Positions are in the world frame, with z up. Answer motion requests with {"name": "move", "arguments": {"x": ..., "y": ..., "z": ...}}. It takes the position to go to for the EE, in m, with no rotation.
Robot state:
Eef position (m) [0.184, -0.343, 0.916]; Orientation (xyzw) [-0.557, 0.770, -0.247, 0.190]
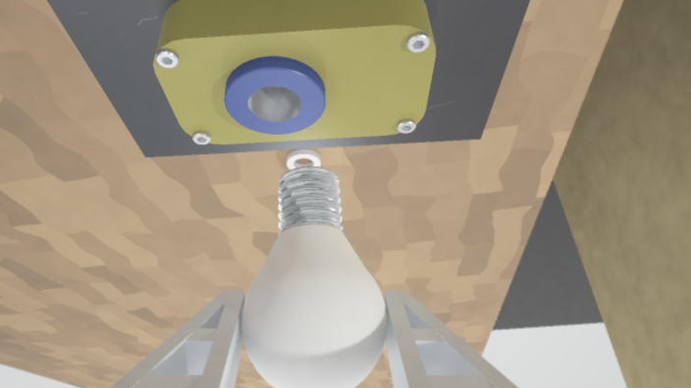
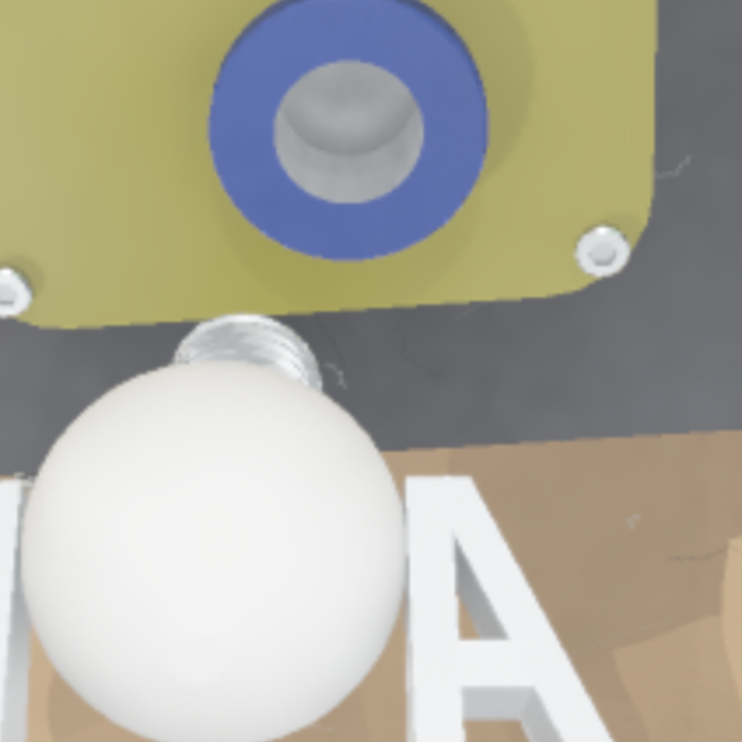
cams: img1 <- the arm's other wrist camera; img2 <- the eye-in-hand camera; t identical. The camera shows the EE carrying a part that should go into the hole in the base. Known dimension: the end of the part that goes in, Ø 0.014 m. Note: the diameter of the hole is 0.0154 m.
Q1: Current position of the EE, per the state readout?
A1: [0.184, -0.343, 0.916]
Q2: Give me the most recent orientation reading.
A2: [-0.557, 0.770, -0.247, 0.190]
